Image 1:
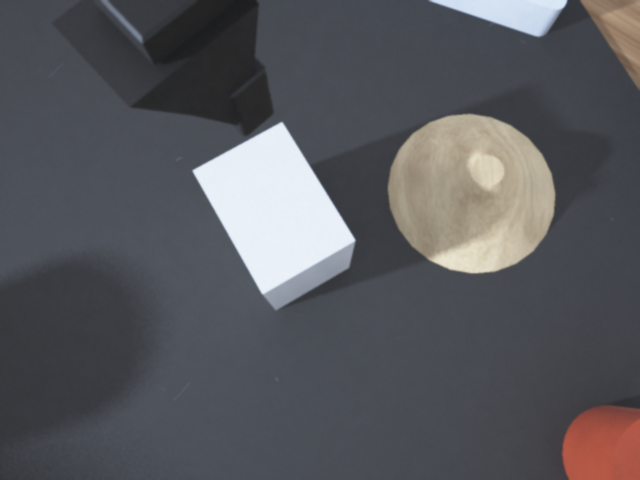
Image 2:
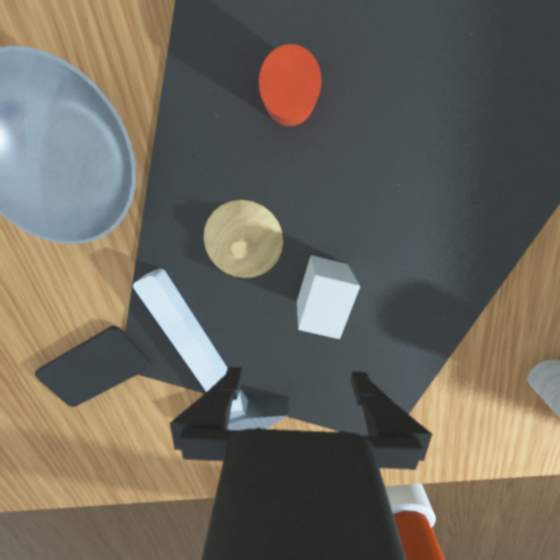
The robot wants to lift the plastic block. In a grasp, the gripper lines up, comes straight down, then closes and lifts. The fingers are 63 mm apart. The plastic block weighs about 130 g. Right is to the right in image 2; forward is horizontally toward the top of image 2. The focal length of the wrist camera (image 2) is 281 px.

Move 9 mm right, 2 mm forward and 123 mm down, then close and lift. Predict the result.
A finger hits the plastic block on the way in.

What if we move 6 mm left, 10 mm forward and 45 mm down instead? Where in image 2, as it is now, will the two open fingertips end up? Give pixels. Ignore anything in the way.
(243, 318) and (331, 321)

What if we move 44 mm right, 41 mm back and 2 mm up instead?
(315, 426) and (416, 431)

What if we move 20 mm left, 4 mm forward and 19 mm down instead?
(216, 345) and (314, 349)
